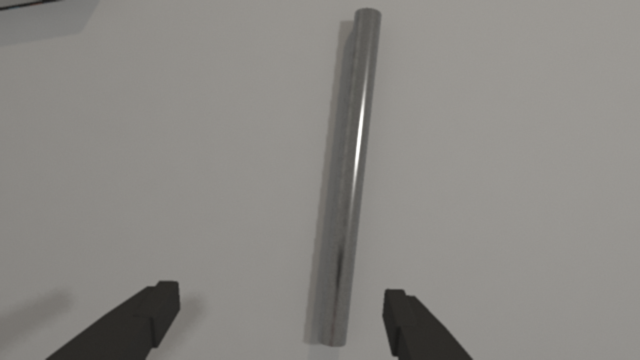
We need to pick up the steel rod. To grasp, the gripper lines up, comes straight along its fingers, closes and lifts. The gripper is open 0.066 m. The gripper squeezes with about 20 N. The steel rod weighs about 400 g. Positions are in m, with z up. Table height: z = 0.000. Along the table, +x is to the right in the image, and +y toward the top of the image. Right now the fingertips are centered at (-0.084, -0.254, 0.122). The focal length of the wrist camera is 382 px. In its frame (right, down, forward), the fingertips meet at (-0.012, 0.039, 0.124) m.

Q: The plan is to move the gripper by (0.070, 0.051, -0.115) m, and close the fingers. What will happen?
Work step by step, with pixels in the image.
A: Open fingertips: (356, 170) and (460, 174)
Their height above the table: 0.007 m
Way in: a finger hits the steel rod at (350, 183).
Answer: A finger hits the steel rod on the way in.

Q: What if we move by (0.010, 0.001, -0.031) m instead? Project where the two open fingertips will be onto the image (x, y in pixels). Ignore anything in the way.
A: (231, 275) and (393, 281)

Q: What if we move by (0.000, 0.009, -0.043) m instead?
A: (215, 251) and (365, 256)

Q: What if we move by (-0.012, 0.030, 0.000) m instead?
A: (147, 201) and (347, 209)

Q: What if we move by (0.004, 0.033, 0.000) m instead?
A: (195, 193) and (394, 201)
